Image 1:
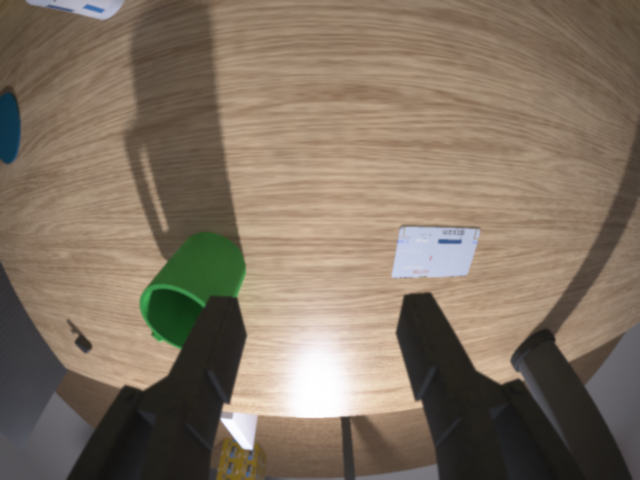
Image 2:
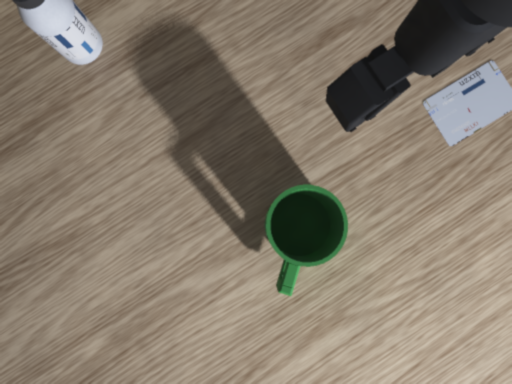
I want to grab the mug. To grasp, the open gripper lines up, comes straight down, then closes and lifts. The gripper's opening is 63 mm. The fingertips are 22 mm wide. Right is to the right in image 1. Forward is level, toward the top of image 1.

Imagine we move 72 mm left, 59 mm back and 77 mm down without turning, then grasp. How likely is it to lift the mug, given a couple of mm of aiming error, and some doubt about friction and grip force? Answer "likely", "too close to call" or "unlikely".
likely

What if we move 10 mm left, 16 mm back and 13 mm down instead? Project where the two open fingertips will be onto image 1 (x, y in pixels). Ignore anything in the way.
(234, 322) and (365, 322)

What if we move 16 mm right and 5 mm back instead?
(282, 327) and (431, 321)

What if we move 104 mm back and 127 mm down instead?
(288, 305) and (350, 304)

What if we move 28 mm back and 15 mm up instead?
(248, 385) and (393, 383)

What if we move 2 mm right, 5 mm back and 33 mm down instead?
(262, 279) and (385, 277)

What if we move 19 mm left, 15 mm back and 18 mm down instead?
(220, 312) and (347, 313)

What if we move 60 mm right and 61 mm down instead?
(367, 245) and (460, 243)

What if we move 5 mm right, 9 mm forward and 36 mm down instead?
(266, 253) and (393, 251)
